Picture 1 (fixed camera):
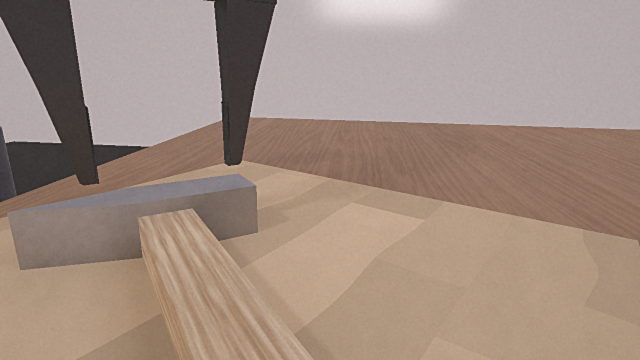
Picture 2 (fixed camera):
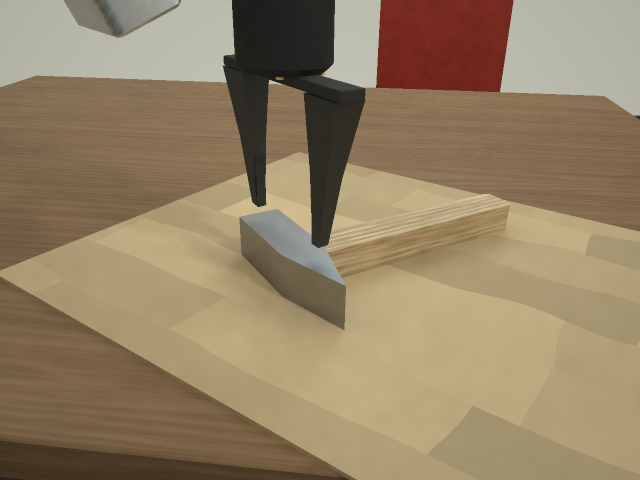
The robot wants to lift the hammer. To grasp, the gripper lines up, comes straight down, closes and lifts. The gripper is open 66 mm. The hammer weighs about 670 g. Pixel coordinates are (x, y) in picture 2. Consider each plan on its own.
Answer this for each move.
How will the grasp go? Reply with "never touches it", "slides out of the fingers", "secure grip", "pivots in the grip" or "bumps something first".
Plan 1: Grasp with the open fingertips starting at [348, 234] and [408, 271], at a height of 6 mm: pivots in the grip
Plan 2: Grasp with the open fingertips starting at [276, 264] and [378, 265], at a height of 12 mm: bumps something first
